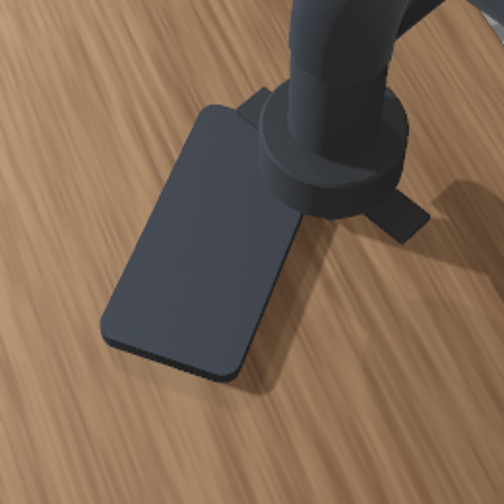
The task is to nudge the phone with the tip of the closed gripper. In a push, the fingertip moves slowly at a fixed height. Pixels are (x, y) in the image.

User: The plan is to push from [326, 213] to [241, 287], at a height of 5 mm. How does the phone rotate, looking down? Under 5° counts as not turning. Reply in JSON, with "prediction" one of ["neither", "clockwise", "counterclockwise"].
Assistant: {"prediction": "clockwise"}
